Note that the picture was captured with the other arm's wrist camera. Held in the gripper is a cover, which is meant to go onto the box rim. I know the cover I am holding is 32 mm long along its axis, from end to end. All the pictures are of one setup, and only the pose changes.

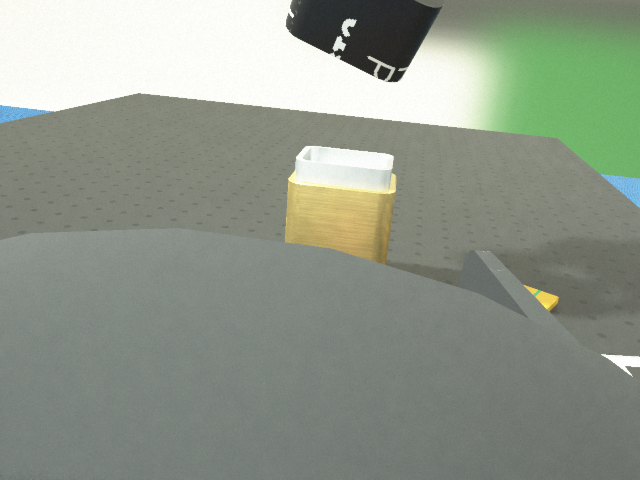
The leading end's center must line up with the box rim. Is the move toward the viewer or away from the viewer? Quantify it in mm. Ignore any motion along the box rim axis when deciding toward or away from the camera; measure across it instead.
away, 20 mm
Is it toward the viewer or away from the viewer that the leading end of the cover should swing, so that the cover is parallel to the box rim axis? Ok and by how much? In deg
toward, 29 deg

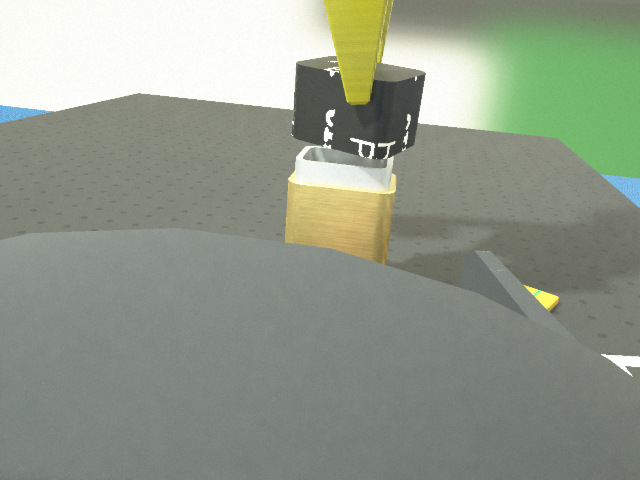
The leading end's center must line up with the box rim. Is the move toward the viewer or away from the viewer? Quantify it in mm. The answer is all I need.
toward, 2 mm
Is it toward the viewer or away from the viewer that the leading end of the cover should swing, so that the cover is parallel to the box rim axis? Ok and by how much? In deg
toward, 5 deg

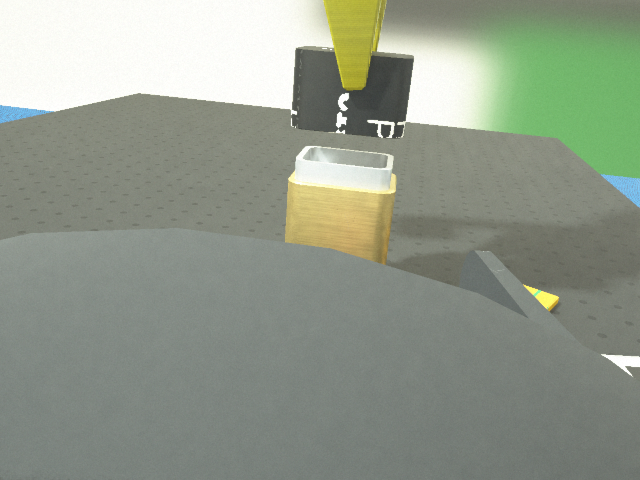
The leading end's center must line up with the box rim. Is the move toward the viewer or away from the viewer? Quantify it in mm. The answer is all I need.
0 mm
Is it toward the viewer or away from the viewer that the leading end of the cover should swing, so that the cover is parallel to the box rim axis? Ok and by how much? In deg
0 deg

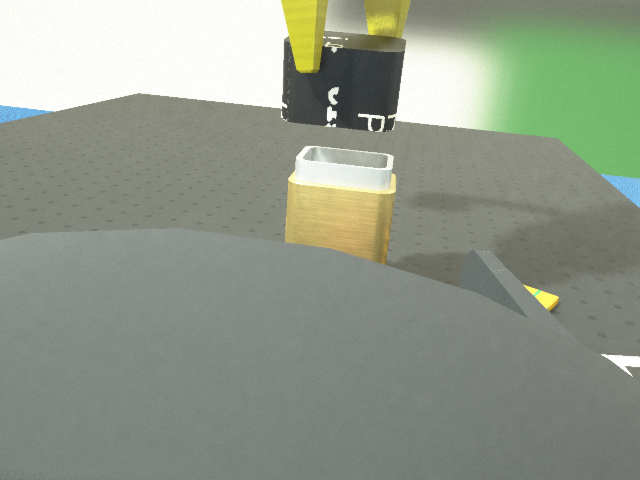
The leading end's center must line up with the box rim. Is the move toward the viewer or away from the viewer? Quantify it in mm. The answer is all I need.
0 mm
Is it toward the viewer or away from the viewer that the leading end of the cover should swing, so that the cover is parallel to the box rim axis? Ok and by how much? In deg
toward, 7 deg

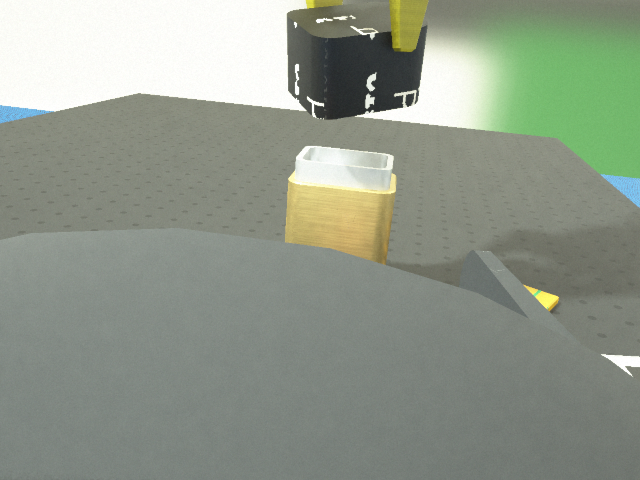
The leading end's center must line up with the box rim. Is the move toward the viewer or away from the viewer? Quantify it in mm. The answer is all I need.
away, 6 mm
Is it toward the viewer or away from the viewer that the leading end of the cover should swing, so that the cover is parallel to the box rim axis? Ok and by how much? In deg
toward, 16 deg

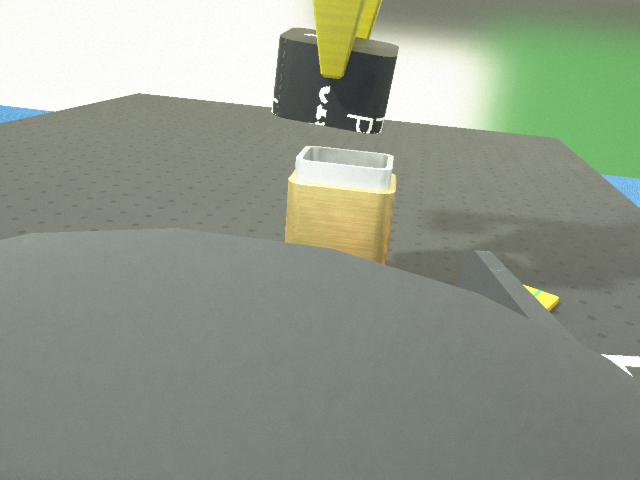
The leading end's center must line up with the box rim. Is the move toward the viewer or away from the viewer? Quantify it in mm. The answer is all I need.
toward, 4 mm
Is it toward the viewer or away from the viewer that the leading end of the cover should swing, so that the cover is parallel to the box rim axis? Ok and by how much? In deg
toward, 7 deg

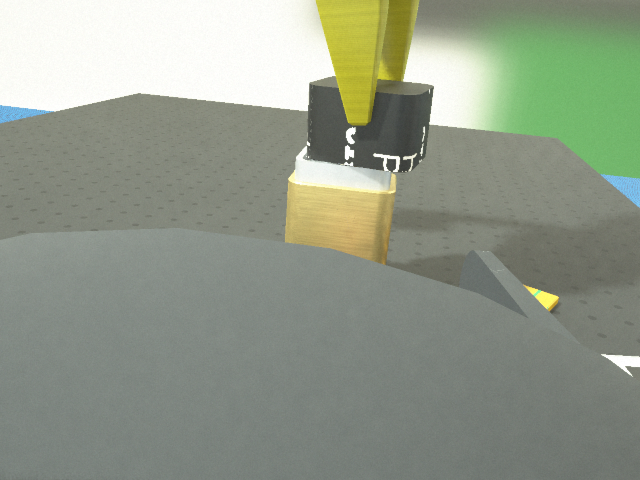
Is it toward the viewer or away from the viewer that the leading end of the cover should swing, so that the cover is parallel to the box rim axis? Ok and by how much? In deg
toward, 2 deg
